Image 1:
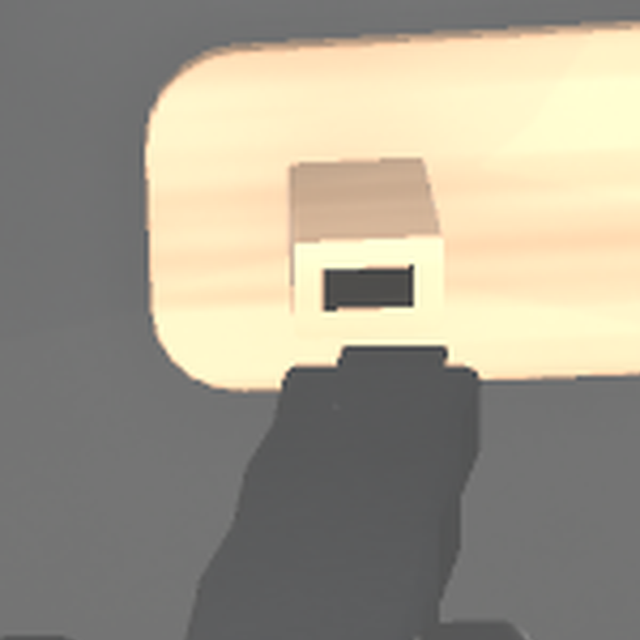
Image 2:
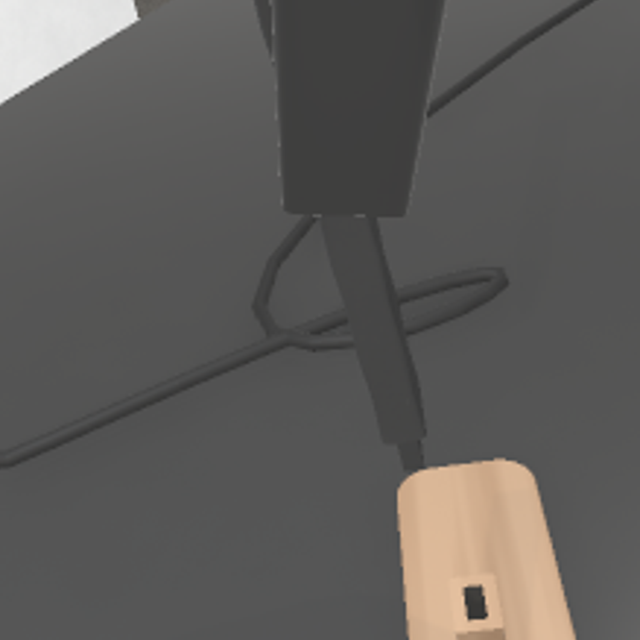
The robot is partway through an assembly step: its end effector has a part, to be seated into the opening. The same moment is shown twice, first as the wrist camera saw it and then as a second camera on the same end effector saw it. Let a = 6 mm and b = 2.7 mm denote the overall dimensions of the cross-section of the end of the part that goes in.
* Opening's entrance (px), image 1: x=368, y=288
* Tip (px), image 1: x=394, y=367
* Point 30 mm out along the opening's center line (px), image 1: x=393, y=455
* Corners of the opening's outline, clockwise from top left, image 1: x=322, y=269, x=414, y=265, x=414, y=306, x=322, y=311
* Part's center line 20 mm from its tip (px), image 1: x=358, y=488
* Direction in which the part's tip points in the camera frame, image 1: [0.23, -0.48, 0.85]
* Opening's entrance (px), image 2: x=475, y=602
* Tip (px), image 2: x=412, y=453
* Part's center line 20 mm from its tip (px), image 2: x=383, y=345
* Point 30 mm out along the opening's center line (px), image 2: x=446, y=438
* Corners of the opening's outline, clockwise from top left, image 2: x=462, y=587, x=482, y=584, x=488, y=618, x=467, y=620
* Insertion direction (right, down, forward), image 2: [0.21, 0.88, 0.43]
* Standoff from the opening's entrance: 28.1 mm
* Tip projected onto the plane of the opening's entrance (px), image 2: x=442, y=605
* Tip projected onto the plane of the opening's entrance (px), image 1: x=370, y=220
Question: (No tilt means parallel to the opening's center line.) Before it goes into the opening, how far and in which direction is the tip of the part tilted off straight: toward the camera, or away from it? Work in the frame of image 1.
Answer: 4° away from the camera
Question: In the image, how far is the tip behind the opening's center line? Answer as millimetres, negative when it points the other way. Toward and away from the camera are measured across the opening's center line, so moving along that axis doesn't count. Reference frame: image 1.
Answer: -4.7
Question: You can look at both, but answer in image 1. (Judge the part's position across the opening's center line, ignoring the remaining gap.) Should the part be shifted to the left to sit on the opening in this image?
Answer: Yes
